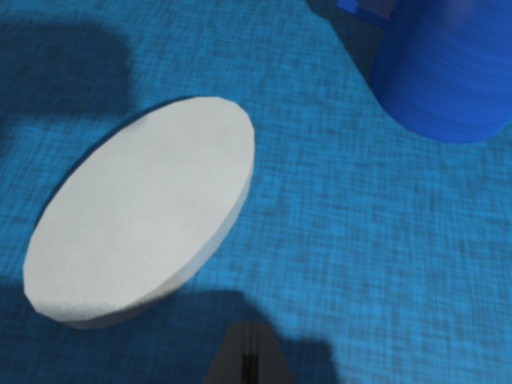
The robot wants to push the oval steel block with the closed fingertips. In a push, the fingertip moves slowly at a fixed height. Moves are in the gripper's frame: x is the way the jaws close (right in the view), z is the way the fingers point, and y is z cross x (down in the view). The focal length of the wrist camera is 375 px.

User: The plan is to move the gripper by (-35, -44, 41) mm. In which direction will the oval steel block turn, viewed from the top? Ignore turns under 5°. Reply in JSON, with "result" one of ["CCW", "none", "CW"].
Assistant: {"result": "CCW"}
